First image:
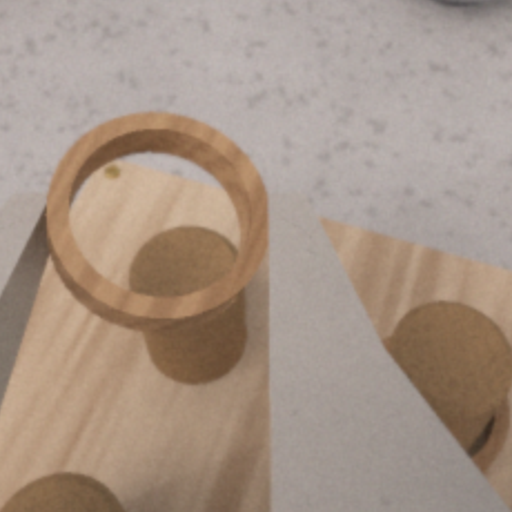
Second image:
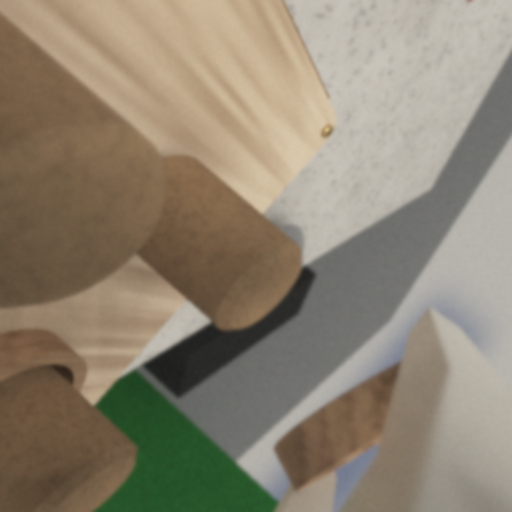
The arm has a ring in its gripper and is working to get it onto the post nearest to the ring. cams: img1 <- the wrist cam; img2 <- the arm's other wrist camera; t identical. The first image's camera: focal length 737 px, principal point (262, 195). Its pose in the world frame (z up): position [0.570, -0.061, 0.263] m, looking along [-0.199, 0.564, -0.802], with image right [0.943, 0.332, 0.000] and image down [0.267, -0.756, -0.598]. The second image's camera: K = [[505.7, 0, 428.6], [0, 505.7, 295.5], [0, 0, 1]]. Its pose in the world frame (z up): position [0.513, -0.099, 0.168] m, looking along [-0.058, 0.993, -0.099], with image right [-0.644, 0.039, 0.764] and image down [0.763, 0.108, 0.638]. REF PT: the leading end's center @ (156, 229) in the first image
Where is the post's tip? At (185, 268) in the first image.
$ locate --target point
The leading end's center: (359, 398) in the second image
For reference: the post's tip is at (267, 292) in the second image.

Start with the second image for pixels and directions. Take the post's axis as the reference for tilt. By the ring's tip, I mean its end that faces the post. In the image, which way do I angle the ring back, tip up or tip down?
Tip down

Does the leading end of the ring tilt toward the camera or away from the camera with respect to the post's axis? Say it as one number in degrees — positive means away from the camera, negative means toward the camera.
+3

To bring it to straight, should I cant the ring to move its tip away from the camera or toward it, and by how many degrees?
Tip toward the camera, 3°

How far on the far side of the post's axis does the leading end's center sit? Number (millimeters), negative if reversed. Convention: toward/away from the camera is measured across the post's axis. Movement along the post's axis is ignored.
-10.6

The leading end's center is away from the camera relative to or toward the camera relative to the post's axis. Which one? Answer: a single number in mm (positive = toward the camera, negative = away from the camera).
+10.6
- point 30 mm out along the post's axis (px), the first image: (172, 181)
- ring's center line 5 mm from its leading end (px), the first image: (160, 217)
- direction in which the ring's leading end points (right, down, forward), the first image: [-0.25, 0.41, 0.88]
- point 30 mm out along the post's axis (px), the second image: (370, 382)
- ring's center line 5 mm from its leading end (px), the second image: (372, 421)
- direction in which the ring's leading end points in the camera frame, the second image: [-0.53, -0.82, 0.21]
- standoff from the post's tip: 31.2 mm
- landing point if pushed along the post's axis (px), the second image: (241, 294)
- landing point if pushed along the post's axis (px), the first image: (174, 315)

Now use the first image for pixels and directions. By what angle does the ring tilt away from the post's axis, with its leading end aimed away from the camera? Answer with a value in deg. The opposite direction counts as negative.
+14
